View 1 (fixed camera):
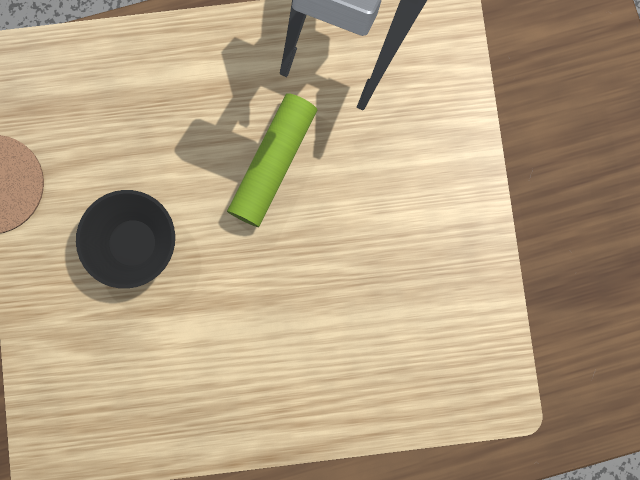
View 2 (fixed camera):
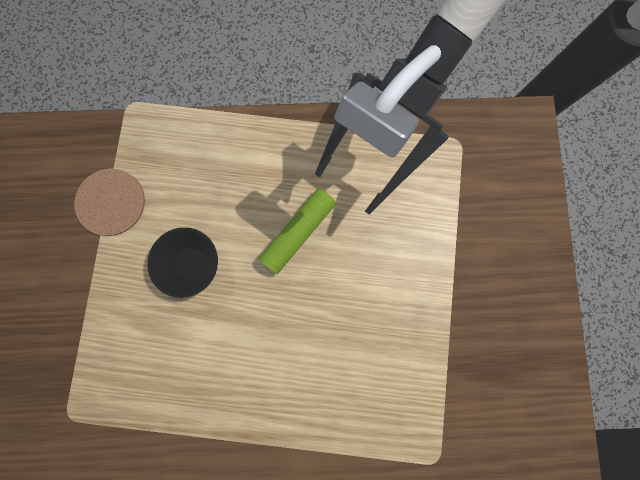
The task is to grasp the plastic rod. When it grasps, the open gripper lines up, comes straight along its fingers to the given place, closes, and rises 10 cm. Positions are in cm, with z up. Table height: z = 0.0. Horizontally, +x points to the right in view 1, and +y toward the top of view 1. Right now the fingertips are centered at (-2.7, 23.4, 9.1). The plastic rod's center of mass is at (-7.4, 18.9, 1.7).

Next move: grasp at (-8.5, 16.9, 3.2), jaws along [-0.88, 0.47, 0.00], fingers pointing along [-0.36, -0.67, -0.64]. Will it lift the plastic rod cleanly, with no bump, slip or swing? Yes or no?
No
